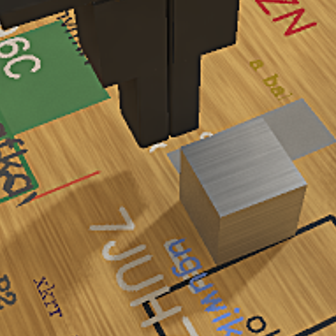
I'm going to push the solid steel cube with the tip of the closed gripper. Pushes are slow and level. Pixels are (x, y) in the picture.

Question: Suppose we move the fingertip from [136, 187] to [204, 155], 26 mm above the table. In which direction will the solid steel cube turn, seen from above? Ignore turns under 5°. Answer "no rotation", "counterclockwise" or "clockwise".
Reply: clockwise
